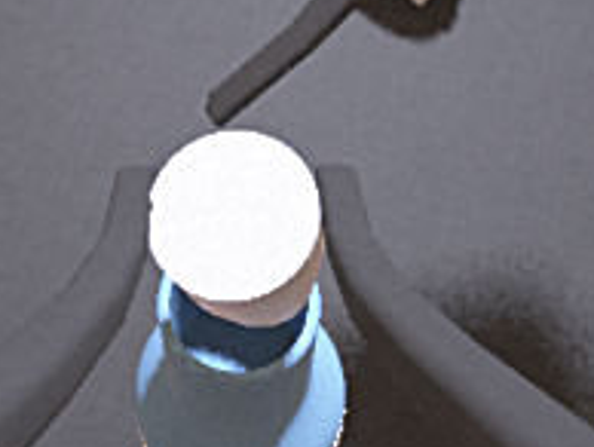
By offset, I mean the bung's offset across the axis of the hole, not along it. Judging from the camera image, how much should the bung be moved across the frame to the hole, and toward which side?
2.8 mm toward the left
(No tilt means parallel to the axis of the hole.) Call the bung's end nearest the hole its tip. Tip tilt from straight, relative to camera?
8° away from the camera.
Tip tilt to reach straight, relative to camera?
8° toward the camera.
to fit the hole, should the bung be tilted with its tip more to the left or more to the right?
left
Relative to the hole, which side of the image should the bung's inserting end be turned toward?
Left
